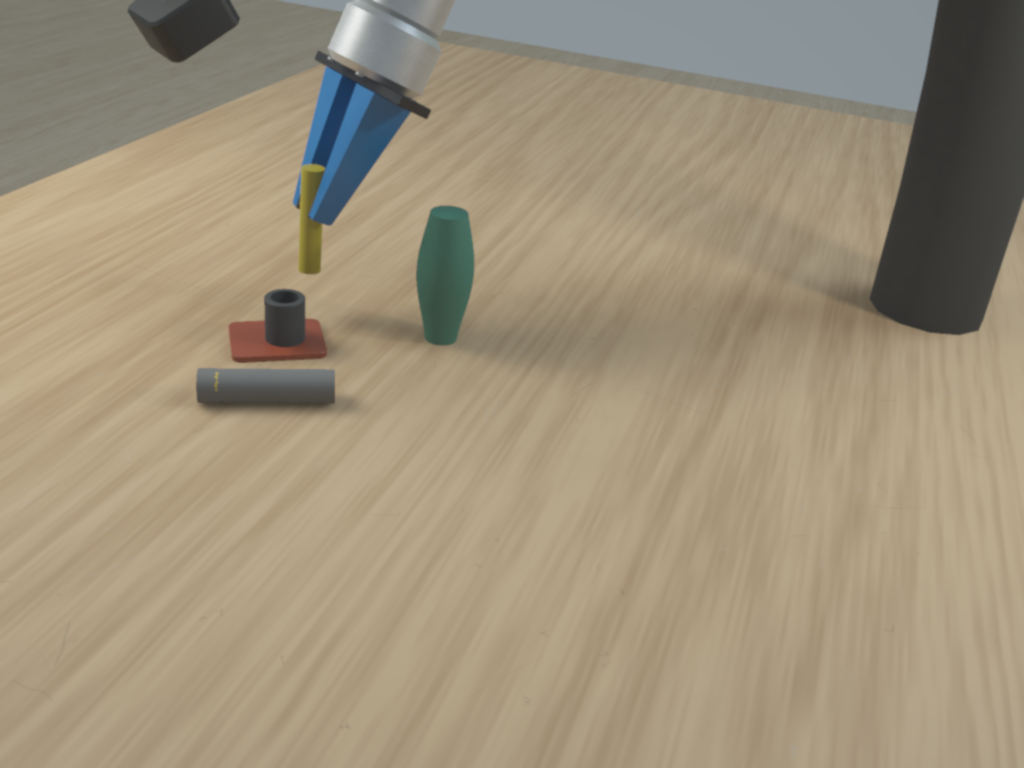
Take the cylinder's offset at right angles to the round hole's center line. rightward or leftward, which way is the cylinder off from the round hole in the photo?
rightward
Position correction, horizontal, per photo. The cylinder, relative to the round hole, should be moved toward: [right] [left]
Left
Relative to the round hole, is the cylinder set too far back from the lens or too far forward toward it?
Too far back from the lens, 37 mm.
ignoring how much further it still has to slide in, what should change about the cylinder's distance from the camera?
make it closer
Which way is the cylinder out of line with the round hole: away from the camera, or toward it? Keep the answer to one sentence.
It is out of line away from the camera.
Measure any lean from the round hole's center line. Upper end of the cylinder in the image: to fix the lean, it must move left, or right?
left
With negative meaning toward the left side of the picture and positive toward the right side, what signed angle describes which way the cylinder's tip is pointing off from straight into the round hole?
-2°
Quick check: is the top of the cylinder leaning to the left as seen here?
No.
